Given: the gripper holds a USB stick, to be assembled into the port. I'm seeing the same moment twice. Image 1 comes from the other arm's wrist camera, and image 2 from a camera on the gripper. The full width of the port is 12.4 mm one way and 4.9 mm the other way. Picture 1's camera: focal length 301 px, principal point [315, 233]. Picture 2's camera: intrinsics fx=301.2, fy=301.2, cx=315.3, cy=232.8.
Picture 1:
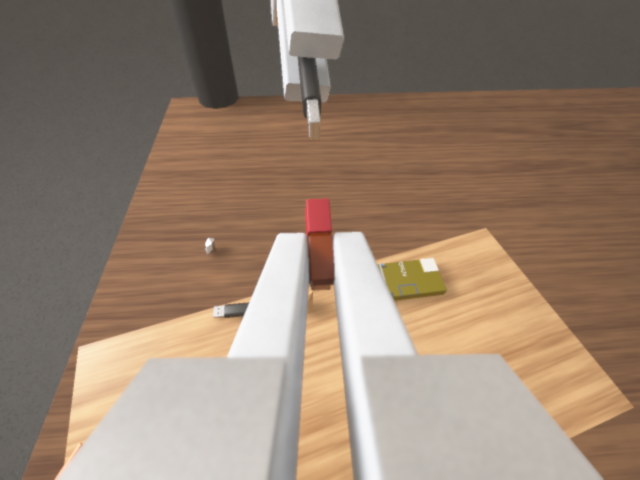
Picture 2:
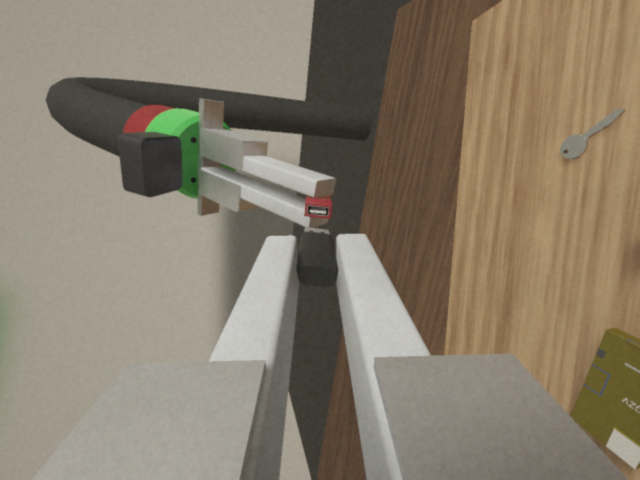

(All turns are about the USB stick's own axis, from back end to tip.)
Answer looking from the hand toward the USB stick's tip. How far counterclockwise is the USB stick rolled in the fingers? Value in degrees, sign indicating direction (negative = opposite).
-9.1
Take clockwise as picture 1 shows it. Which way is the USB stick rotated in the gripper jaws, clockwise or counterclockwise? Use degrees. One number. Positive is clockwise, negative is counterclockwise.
-9.1
